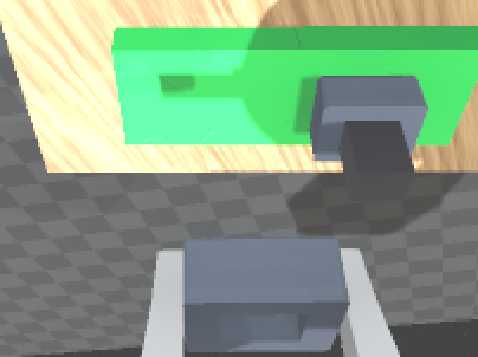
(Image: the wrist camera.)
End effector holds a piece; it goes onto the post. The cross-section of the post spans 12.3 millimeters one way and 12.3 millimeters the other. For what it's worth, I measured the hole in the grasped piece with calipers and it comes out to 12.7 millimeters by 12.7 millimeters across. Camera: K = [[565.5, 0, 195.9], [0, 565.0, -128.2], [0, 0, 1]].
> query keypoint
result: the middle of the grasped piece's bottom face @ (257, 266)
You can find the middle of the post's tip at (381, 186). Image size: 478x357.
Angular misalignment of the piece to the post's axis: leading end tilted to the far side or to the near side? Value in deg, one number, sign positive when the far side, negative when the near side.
-2
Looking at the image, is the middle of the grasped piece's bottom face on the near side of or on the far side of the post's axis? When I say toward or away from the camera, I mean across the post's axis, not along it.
near side
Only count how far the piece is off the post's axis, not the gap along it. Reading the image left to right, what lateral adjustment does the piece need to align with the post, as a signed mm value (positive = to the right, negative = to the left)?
+25 mm
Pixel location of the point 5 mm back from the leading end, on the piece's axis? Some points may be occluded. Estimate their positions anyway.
(260, 303)
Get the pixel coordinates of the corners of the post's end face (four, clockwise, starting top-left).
(357, 172), (415, 172), (404, 200), (349, 200)
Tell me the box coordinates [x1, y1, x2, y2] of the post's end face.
[349, 172, 415, 200]
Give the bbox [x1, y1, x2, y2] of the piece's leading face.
[183, 235, 339, 292]
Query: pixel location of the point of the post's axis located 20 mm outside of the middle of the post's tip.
(409, 295)
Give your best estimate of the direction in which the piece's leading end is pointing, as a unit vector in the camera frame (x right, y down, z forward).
[-0.01, -0.60, 0.80]
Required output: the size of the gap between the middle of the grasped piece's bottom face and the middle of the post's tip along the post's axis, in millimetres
23 mm
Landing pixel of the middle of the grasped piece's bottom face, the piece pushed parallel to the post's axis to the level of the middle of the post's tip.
(247, 130)
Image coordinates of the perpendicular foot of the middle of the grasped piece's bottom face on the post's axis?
(415, 317)
